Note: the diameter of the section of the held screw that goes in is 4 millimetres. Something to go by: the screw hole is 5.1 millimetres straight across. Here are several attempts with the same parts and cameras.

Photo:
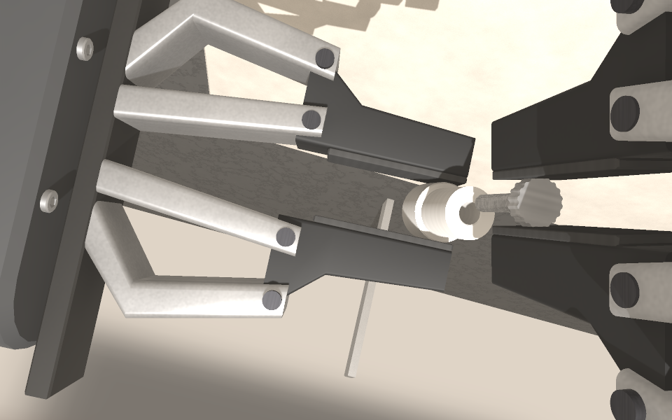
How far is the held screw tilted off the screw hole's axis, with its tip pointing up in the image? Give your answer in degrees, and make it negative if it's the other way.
0
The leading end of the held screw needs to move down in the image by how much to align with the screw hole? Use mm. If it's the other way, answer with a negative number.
2.3
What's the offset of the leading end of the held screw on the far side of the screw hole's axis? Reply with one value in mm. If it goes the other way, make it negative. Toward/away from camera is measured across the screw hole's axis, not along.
2.9
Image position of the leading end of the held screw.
[482, 203]
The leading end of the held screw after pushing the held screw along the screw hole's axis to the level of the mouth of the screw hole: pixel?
[482, 203]
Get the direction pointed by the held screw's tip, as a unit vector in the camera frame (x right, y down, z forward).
[-0.23, -0.01, 0.97]
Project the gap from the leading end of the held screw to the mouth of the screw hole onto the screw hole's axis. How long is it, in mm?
0.2 mm

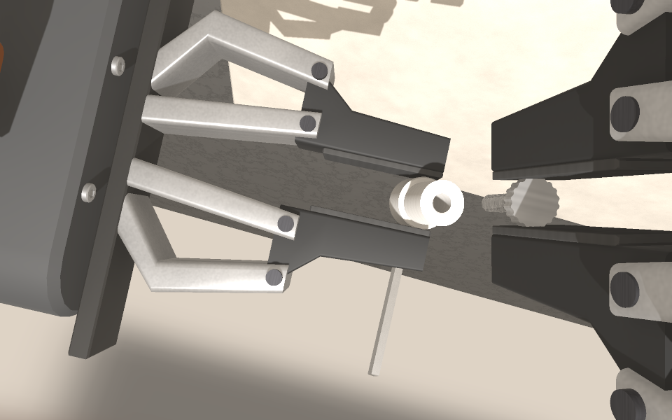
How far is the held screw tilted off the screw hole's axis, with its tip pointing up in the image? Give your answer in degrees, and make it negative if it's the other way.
0
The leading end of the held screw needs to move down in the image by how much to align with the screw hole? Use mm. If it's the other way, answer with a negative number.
-0.1
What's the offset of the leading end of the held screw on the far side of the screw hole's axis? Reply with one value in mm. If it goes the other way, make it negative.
3.2
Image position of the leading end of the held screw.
[489, 203]
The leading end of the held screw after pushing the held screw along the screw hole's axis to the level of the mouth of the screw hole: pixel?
[453, 203]
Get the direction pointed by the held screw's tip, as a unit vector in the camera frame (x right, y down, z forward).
[-0.11, -0.01, 0.99]
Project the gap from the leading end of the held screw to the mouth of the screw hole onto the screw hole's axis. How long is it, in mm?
20.6 mm

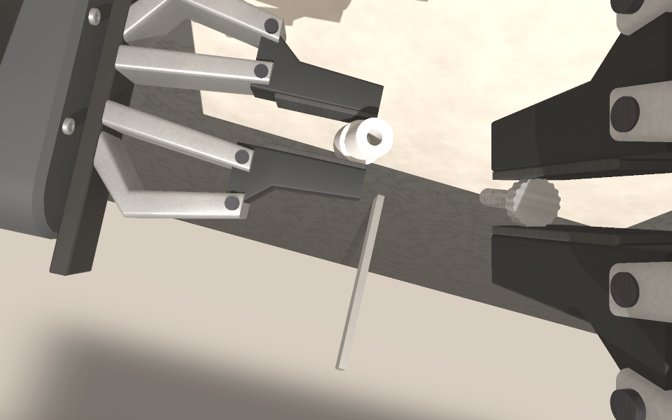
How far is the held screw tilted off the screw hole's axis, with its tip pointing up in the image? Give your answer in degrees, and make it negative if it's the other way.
3
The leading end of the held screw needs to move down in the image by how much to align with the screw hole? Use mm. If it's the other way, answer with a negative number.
-20.6
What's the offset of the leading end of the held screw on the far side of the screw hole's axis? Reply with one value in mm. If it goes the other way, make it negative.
6.5
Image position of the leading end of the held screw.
[487, 196]
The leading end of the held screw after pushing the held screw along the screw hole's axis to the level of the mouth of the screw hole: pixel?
[406, 199]
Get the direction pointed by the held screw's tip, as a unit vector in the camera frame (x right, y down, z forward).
[-0.15, -0.08, 0.99]
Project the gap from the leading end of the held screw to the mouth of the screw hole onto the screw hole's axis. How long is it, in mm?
50.7 mm

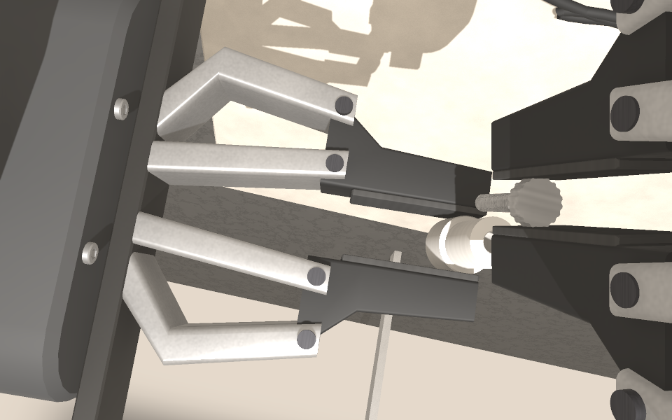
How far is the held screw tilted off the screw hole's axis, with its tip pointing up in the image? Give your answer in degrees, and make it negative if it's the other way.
6
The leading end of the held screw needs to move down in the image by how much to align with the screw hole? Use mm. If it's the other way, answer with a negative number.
9.3
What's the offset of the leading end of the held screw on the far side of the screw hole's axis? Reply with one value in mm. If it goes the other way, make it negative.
-3.1
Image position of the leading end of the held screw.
[482, 202]
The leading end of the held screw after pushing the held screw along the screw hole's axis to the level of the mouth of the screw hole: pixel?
[474, 204]
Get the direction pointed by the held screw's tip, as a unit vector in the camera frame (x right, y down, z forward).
[-0.22, -0.01, 0.97]
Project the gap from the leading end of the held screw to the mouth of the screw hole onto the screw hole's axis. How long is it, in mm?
3.9 mm

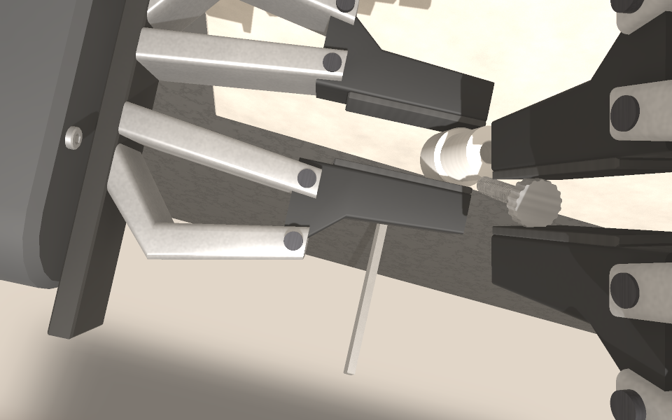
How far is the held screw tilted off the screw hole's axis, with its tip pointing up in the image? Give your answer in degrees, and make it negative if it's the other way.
11
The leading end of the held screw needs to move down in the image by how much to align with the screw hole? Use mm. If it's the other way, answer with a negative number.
-7.1
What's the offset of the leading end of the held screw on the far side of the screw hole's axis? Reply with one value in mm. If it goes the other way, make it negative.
-2.8
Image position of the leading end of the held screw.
[484, 184]
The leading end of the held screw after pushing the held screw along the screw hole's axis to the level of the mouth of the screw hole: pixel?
[483, 184]
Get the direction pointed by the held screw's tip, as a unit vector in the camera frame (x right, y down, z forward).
[-0.20, -0.21, 0.96]
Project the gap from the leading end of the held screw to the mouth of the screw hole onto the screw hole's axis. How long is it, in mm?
0.5 mm

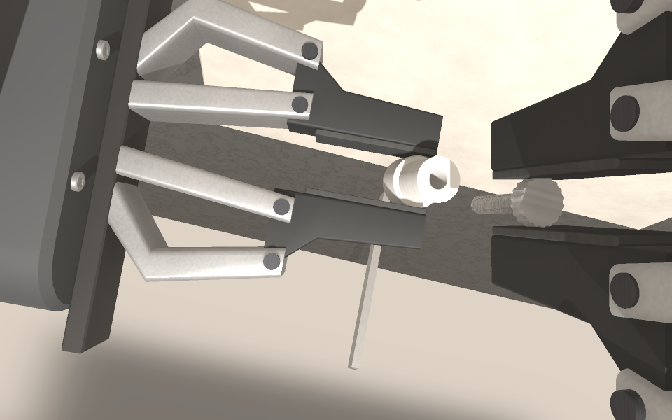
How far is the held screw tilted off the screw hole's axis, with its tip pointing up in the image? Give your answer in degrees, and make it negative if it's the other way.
-1
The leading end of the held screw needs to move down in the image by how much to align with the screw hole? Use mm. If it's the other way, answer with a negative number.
-6.6
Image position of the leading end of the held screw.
[478, 204]
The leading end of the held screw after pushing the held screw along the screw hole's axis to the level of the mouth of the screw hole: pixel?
[439, 204]
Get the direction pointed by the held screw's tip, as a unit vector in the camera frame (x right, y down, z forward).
[-0.30, 0.01, 0.95]
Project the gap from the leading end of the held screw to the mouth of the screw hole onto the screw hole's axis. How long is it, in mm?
21.3 mm

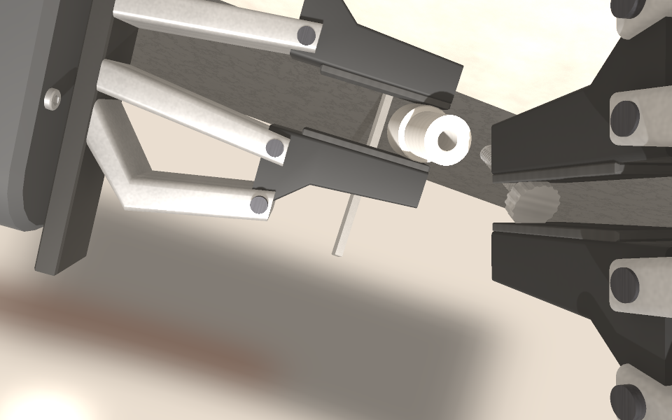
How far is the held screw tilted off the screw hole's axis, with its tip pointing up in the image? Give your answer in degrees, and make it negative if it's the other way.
20
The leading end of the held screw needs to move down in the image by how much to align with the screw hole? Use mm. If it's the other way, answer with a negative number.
-0.2
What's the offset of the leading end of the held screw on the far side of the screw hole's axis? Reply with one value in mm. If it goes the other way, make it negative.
4.2
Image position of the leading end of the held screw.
[488, 152]
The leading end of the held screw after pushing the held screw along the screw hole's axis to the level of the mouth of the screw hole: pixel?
[463, 145]
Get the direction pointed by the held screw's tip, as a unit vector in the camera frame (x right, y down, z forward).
[-0.19, -0.55, 0.81]
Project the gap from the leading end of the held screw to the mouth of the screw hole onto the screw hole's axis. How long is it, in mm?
12.4 mm

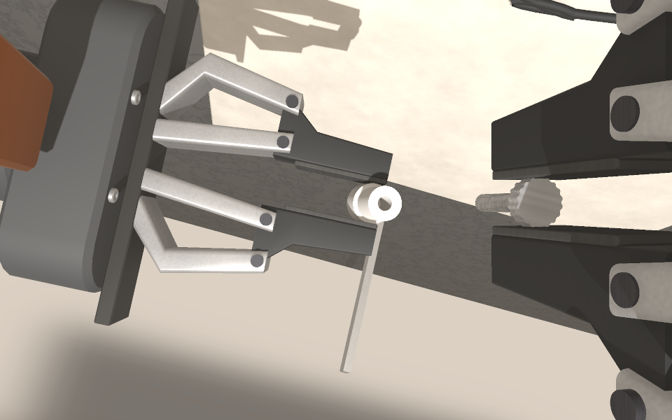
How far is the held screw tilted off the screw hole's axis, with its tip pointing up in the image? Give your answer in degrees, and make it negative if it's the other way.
0
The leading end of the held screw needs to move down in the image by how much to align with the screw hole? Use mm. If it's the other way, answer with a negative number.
0.0
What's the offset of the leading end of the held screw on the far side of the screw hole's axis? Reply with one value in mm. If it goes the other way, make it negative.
0.0
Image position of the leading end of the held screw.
[482, 202]
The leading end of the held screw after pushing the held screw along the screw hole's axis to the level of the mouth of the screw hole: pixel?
[385, 203]
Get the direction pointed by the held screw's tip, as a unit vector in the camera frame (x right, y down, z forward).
[-0.22, -0.01, 0.97]
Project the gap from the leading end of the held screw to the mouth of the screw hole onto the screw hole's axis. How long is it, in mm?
69.4 mm
